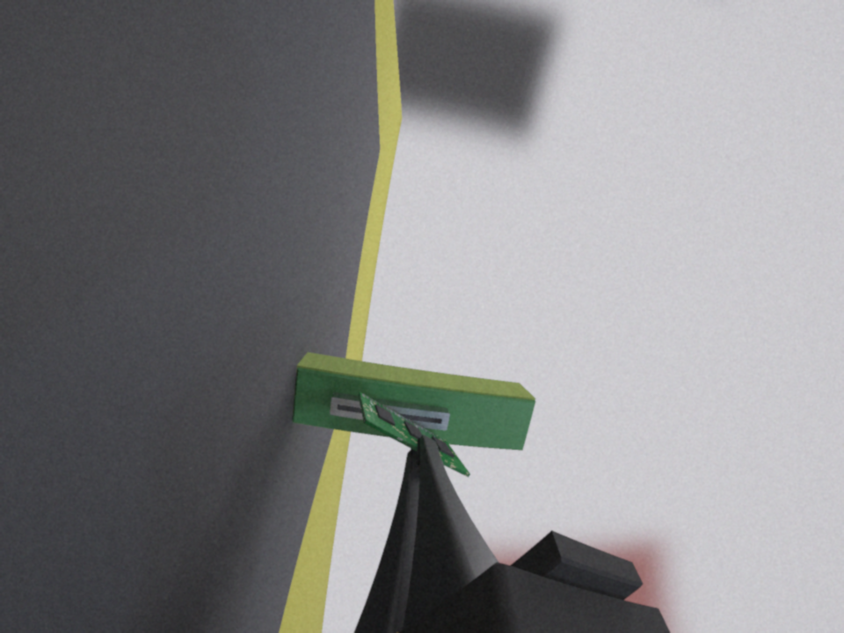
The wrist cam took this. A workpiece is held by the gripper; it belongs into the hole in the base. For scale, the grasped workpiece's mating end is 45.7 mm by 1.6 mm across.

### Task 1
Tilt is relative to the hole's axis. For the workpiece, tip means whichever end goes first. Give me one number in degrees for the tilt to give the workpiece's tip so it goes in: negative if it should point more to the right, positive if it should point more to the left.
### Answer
-7°

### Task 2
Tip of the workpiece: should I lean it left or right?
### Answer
Right.

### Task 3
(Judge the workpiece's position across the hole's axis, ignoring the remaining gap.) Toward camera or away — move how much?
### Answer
1.5 mm toward the camera.

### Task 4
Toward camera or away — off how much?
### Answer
1.5 mm away from the camera.

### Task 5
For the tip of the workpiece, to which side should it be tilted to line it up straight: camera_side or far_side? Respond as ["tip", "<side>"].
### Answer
["tip", "camera_side"]

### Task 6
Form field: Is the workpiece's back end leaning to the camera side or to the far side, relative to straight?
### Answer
The back end leans 3° to the camera side.

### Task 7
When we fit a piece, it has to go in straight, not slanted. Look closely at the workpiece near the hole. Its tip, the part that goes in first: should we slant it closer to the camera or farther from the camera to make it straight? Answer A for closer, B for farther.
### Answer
A

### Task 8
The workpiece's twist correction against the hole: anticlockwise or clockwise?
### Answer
The twist correction is anticlockwise.

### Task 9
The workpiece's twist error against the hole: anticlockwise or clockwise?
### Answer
The twist error is clockwise.

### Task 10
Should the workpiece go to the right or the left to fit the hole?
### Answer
It should go to the left.

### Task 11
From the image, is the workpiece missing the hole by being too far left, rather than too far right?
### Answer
No
